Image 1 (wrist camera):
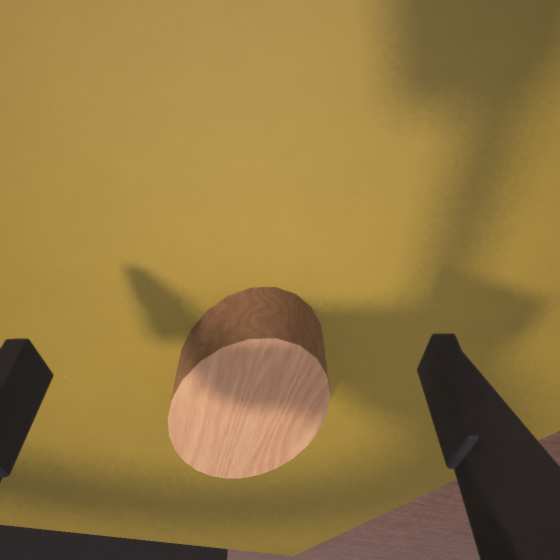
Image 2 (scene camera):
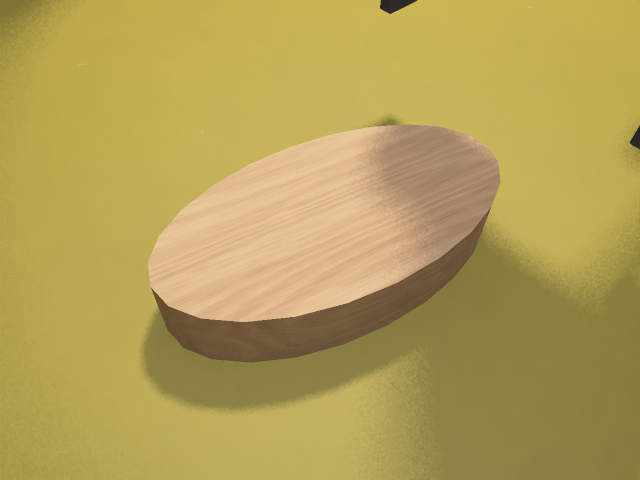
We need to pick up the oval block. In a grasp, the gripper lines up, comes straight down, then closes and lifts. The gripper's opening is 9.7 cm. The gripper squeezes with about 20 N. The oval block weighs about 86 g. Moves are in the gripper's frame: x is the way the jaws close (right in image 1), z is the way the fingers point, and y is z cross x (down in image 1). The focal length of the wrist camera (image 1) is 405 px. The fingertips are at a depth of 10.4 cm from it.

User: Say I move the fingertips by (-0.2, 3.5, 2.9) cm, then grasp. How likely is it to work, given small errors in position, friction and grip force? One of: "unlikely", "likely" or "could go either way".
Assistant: likely

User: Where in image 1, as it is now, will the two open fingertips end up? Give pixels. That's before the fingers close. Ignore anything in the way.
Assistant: (106, 347) and (371, 343)

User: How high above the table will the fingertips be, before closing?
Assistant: 1.4 cm

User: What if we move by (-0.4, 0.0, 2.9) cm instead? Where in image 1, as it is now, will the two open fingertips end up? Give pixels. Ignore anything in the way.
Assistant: (66, 279) and (383, 275)

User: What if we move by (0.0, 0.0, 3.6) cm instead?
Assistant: (88, 262) and (392, 259)

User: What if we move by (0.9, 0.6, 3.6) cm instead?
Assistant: (120, 275) and (415, 272)

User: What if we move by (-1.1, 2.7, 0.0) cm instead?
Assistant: (41, 410) and (364, 405)

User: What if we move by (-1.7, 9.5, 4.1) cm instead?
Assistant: (119, 401) and (317, 398)
